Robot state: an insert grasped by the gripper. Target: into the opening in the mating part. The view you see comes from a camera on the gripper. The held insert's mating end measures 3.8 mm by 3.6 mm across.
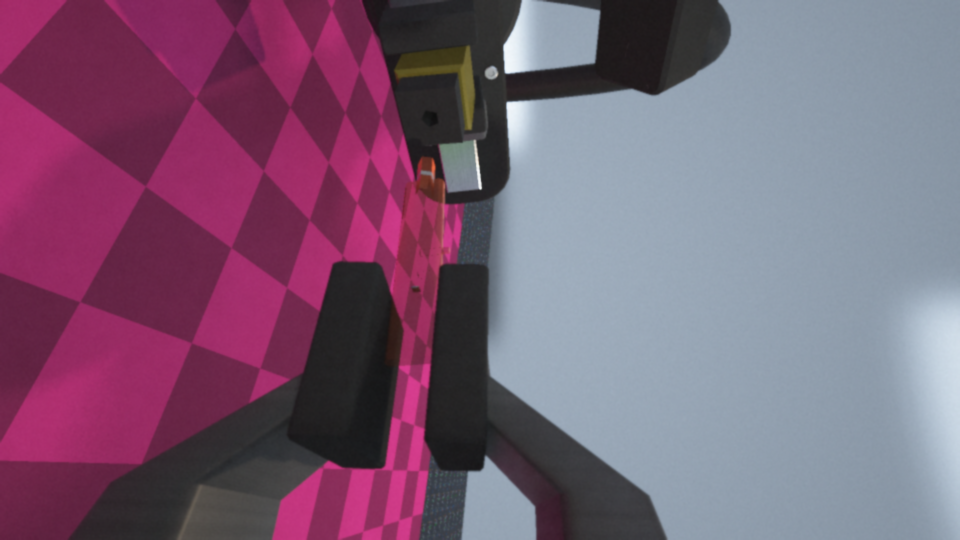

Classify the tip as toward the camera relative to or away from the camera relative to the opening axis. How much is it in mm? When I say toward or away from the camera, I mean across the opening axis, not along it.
4.2 mm away
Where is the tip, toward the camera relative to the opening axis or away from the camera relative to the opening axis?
away
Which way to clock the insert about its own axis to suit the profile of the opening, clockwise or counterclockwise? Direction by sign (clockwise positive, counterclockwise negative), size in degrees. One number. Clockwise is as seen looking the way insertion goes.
1
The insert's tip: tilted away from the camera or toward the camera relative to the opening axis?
toward
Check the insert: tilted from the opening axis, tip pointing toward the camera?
yes
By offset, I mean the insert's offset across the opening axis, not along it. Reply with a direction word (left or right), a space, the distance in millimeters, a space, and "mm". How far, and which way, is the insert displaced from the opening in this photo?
right 1.7 mm
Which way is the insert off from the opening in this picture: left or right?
right
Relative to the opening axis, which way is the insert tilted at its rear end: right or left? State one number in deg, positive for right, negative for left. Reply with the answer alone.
6
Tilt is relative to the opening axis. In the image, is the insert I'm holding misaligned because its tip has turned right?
No
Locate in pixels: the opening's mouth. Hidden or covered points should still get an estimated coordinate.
x=430, y=118
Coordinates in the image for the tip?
x=426, y=162
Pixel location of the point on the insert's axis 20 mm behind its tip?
x=422, y=227
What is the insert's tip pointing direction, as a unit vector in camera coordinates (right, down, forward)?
[-0.03, -0.80, 0.60]
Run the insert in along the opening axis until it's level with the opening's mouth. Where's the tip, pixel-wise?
x=433, y=136
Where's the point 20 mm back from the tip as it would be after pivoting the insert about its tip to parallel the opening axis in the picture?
x=413, y=218
